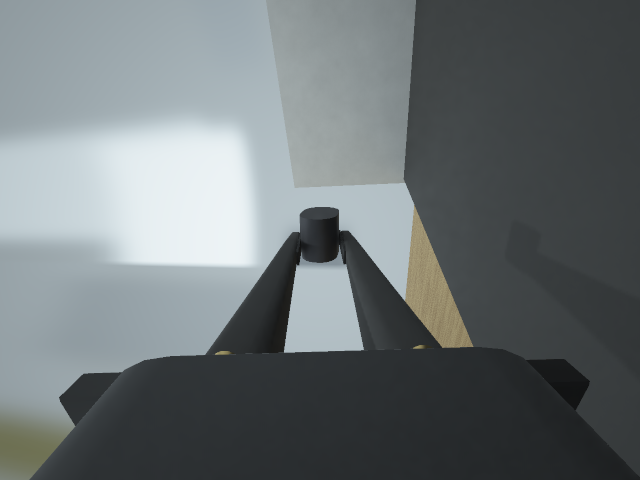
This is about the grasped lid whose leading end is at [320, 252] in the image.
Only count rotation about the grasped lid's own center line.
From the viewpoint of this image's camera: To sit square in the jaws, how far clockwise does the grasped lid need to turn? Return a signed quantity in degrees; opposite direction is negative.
-11
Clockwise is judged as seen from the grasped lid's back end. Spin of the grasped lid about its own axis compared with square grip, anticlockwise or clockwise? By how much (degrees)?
11° clockwise
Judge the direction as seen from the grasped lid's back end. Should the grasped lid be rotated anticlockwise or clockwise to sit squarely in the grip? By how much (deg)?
11° anticlockwise
